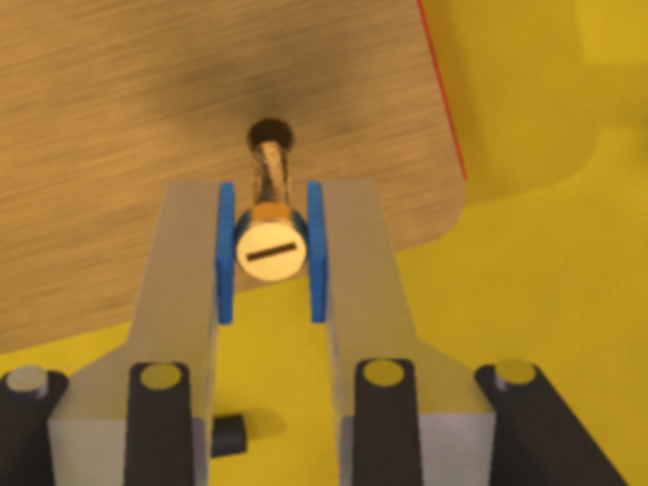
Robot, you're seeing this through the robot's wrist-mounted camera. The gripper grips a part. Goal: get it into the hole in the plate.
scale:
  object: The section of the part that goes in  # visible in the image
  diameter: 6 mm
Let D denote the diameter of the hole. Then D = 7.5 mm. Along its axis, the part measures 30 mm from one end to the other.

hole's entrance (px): (270,138)
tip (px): (270,155)
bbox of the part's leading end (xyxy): [254, 140, 286, 170]
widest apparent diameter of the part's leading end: 33 px
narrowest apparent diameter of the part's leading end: 29 px
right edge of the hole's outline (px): (292,138)
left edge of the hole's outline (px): (249,138)
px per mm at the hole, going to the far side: 5.1
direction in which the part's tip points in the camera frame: [-0.03, -0.44, 0.90]
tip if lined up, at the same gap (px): (270,141)
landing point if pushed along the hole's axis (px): (270,152)
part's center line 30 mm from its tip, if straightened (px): (271,251)
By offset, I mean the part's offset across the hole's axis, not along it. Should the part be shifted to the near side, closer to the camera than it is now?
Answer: Yes
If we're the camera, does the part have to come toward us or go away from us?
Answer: toward us
